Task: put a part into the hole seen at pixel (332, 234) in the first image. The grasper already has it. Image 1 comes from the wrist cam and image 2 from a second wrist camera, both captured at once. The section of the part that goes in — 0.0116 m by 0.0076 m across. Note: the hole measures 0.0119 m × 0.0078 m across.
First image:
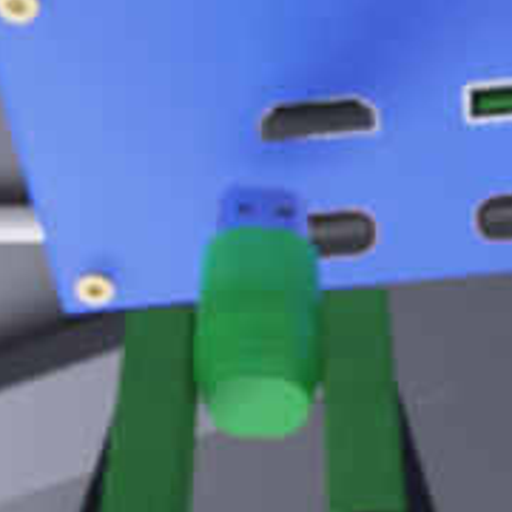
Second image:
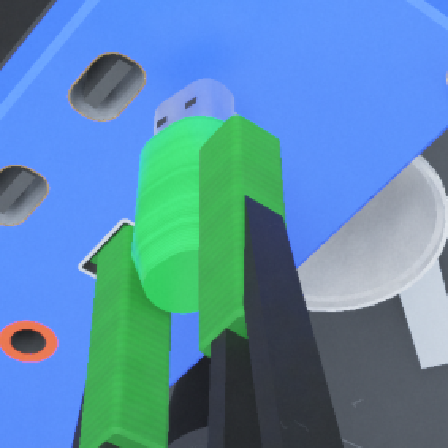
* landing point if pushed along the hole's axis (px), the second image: [195, 83]
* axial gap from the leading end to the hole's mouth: 6.1 mm
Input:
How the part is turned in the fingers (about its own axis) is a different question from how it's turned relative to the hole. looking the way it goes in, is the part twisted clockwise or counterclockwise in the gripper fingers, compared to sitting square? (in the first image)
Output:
clockwise
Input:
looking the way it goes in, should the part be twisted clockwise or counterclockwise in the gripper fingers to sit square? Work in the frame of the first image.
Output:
counterclockwise
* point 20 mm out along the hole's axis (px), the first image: [337, 333]
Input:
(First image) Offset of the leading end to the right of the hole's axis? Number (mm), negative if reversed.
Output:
-9.2
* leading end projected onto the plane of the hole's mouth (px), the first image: [261, 182]
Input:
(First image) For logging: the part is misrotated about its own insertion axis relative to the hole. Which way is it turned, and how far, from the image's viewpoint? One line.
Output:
clockwise 14 degrees
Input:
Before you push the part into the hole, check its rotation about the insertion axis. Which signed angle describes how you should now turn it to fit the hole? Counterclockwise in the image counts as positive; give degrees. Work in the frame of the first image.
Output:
+14°
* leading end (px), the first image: [261, 210]
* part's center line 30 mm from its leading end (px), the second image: [189, 252]
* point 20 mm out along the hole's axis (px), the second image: [95, 174]
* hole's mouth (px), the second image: [106, 87]
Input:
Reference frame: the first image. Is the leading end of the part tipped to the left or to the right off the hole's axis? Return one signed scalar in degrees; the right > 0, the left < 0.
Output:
0
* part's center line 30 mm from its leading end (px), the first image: [258, 373]
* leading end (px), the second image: [194, 108]
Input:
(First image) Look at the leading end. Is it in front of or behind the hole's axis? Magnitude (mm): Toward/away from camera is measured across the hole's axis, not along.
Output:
in front, 8.8 mm
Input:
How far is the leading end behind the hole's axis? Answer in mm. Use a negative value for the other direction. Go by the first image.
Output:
-8.8
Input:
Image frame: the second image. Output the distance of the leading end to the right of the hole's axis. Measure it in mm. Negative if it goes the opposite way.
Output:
12.6
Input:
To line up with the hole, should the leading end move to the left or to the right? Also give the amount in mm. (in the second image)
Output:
left, 12.6 mm
